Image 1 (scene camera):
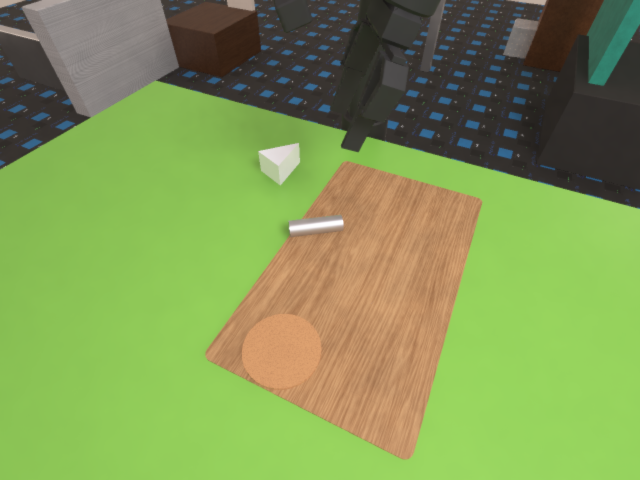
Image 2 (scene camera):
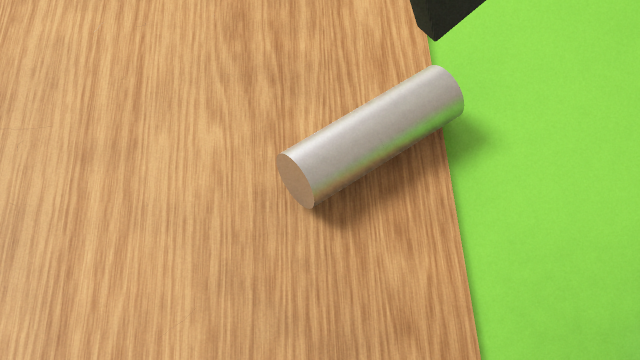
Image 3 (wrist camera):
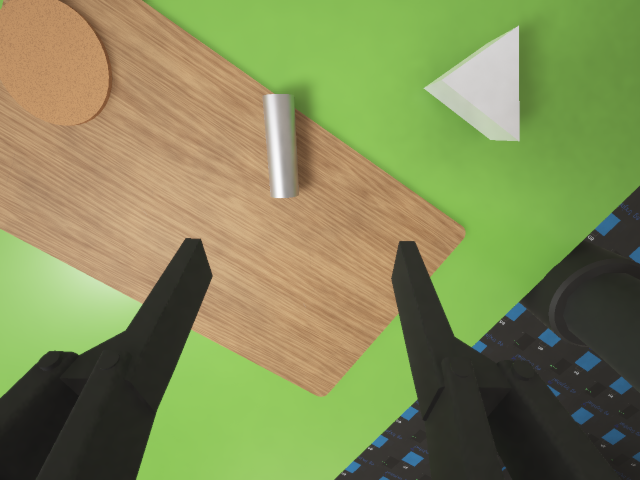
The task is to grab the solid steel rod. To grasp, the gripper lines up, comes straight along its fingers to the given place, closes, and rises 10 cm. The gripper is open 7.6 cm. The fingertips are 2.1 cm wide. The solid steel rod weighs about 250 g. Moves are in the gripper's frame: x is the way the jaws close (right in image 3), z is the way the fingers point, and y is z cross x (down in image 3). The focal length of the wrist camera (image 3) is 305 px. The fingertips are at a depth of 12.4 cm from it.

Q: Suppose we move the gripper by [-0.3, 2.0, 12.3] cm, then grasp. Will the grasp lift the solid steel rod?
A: No.
